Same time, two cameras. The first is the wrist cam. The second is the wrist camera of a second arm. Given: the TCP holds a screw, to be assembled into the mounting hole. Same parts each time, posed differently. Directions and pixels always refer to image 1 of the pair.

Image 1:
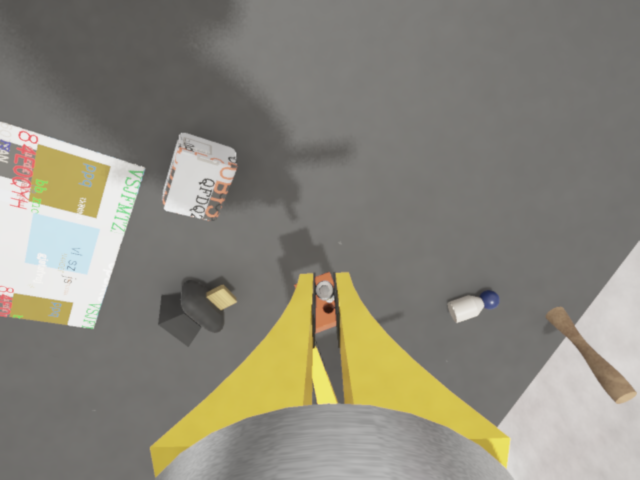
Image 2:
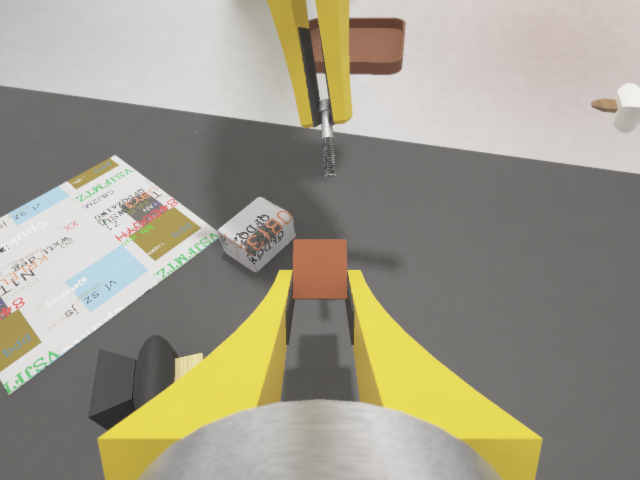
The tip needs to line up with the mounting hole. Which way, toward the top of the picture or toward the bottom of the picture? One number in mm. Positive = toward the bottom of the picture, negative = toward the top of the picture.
1.3
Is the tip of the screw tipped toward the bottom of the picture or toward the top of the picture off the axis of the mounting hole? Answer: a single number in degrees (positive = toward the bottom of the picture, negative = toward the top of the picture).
-3.8
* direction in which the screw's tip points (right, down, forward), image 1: [0.08, 0.23, 0.97]

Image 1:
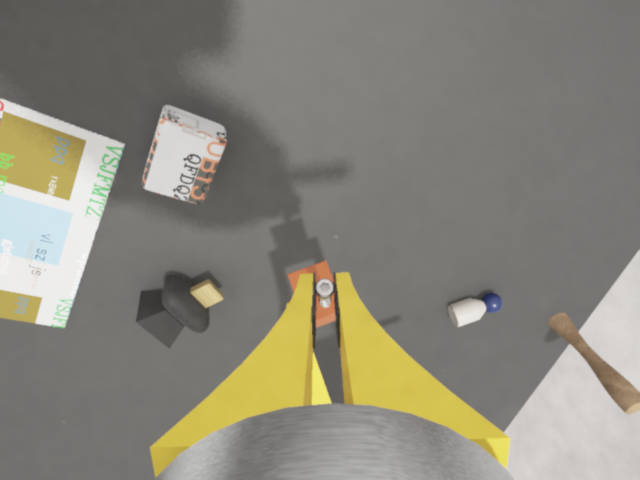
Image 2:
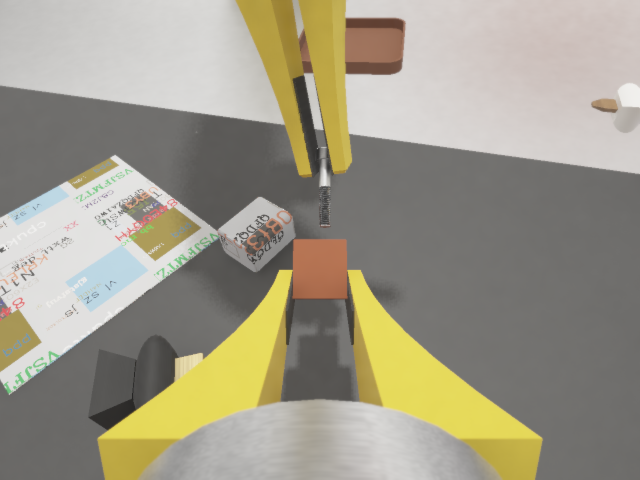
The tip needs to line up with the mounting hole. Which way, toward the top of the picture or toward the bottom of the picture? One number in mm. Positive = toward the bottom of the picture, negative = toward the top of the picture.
-2.8
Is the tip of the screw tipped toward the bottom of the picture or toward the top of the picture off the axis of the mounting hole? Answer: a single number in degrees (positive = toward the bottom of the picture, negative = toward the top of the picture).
0.0
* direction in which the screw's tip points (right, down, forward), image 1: [0.02, 0.33, 0.94]

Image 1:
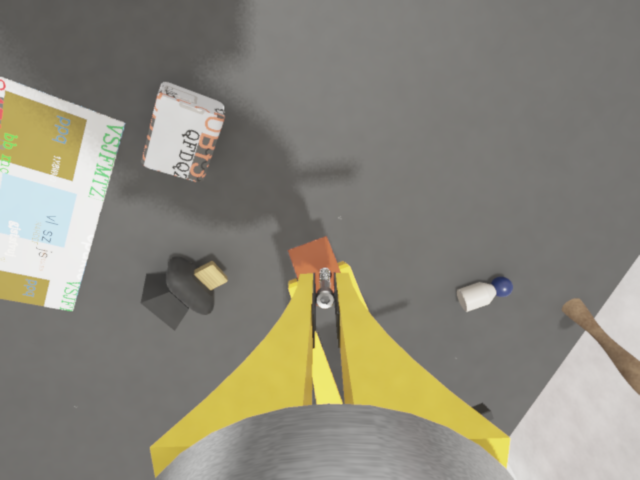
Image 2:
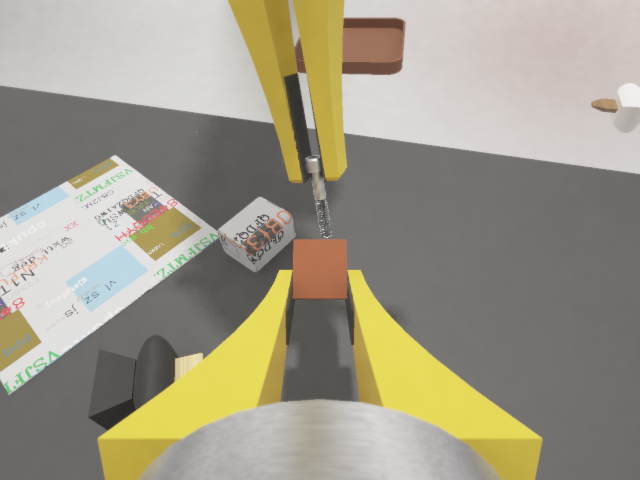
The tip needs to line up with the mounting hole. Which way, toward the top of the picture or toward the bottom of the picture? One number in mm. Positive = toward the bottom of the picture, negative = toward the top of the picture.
0.5
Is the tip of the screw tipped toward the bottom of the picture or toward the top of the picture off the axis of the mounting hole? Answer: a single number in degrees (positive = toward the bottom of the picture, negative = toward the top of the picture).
-34.6
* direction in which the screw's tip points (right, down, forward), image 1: [0.01, -0.26, 0.97]

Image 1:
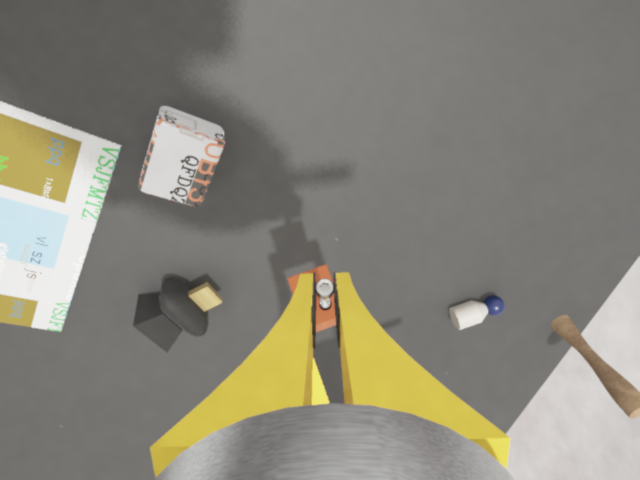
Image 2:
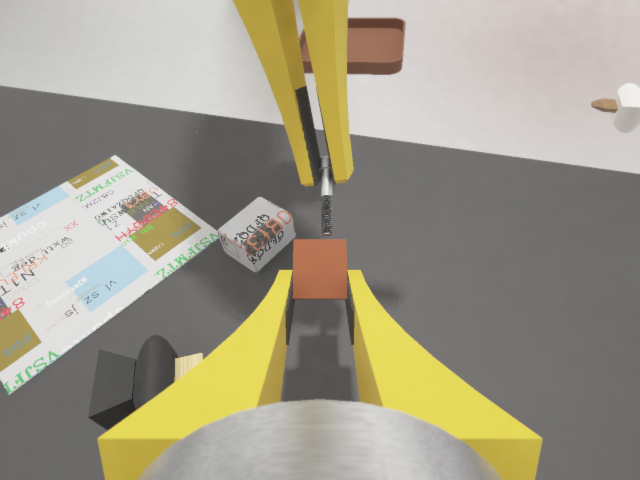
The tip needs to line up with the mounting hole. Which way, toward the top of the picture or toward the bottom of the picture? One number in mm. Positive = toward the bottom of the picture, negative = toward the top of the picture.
0.0
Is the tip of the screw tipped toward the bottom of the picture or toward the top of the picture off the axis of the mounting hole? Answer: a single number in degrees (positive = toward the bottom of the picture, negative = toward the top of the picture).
0.0
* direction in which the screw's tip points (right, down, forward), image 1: [0.02, 0.33, 0.94]

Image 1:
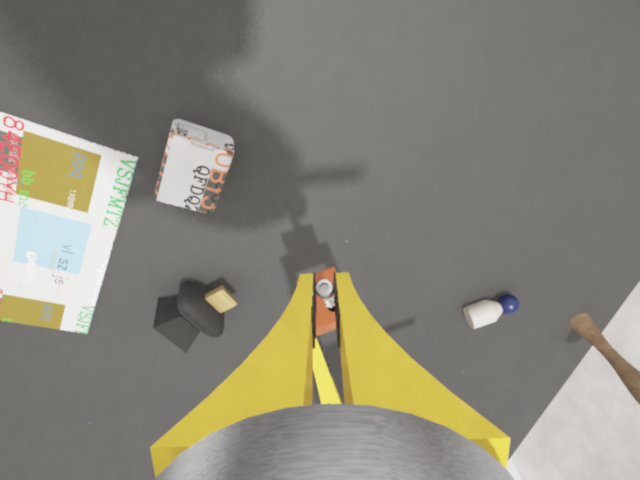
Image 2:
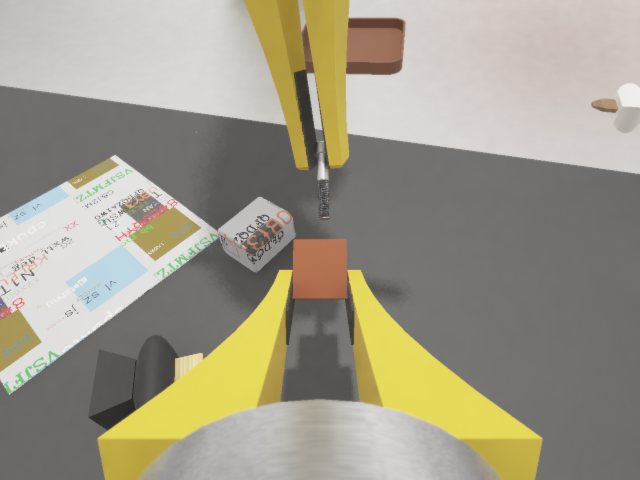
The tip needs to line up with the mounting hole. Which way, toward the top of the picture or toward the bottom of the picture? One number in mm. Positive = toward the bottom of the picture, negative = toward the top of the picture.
-0.5
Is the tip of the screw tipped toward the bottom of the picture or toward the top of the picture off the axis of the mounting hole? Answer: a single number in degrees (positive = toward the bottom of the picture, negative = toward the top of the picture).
0.0
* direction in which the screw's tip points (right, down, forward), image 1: [0.10, 0.33, 0.94]
